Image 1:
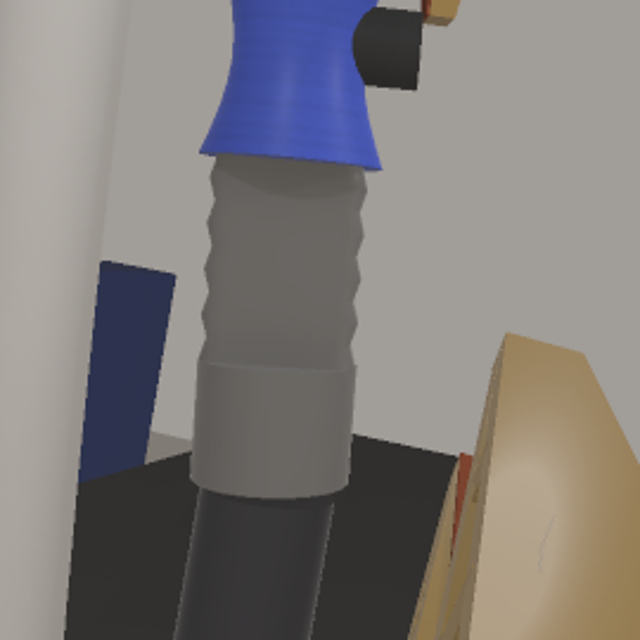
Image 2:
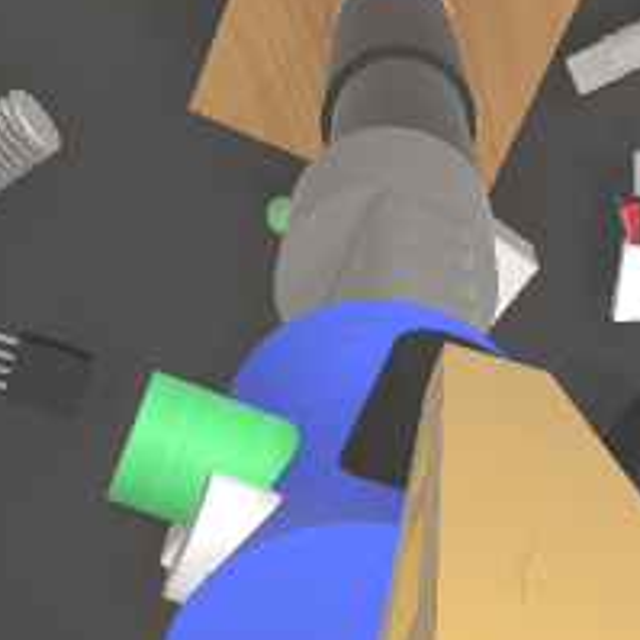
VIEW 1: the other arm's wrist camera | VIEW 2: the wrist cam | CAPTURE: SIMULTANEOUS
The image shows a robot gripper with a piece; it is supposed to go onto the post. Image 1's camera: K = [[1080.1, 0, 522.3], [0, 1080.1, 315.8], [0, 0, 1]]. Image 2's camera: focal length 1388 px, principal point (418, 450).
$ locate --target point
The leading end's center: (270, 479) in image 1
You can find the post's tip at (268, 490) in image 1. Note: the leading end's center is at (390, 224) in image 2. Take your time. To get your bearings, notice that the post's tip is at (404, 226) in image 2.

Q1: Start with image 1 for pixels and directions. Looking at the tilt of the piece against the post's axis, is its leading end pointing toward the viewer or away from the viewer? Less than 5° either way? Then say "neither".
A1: neither
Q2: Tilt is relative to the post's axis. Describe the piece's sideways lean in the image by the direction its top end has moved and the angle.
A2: Left, 6°
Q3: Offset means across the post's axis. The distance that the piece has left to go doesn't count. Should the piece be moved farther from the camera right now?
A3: No
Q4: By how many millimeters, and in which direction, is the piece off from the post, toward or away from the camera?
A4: 2 mm away from the camera
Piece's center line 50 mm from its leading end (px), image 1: (289, 199)
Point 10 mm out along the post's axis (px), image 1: (278, 435)
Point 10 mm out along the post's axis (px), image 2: (405, 248)
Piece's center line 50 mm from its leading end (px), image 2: (380, 407)
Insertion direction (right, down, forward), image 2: [-0.02, -0.44, 0.90]
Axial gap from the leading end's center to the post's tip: 0.2 cm
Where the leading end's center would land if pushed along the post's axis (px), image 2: (390, 221)
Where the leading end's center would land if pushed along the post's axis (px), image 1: (268, 488)
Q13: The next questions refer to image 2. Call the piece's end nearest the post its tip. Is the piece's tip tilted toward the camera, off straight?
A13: Yes.
